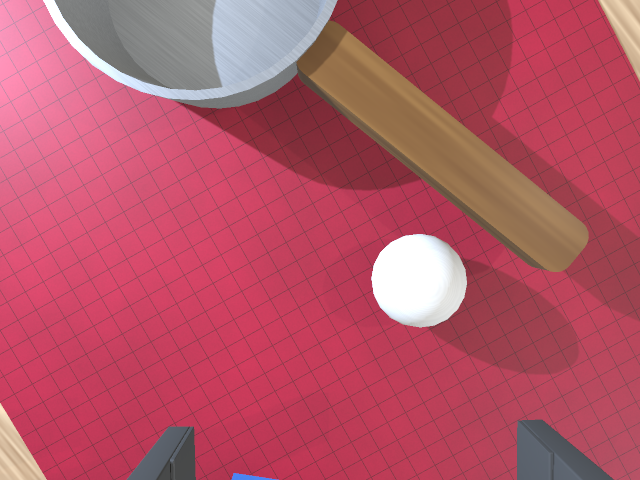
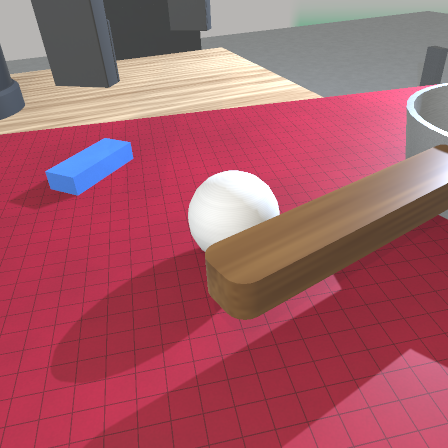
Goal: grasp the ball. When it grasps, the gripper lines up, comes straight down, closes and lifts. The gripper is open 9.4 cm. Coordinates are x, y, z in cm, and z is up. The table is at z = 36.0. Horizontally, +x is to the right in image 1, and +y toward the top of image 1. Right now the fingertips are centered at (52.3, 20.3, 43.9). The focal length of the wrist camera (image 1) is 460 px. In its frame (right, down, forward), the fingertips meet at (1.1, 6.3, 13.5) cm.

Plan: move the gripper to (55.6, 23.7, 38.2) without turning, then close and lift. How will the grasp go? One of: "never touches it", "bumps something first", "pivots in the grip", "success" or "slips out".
success

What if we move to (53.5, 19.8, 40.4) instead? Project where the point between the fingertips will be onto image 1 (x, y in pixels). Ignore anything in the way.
(379, 421)

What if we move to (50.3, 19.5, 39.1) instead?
(296, 415)

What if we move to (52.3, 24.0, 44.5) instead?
(358, 340)

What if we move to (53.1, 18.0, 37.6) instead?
(360, 433)

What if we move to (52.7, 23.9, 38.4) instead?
(354, 302)

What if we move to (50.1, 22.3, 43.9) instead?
(281, 391)
